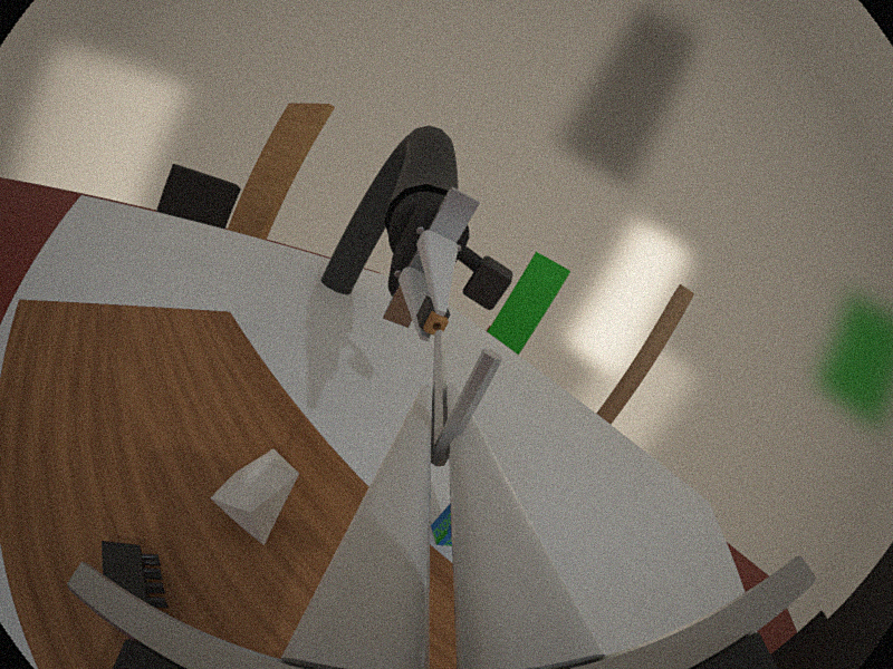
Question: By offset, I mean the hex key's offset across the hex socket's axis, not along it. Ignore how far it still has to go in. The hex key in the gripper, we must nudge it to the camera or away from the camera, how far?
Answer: Away from the camera, 4.5 mm.
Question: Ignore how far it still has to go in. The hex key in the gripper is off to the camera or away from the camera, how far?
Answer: To the camera, 4.5 mm.
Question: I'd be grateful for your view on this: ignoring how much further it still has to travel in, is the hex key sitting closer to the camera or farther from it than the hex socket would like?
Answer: closer
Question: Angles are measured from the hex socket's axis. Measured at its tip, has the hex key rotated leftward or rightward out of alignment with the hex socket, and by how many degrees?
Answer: Rightward, 7°
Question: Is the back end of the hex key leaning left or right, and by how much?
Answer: Left, 7°
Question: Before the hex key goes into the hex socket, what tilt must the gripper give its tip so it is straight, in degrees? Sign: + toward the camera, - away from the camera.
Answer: +7°
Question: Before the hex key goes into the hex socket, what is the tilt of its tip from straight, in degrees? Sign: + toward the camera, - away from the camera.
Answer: -7°
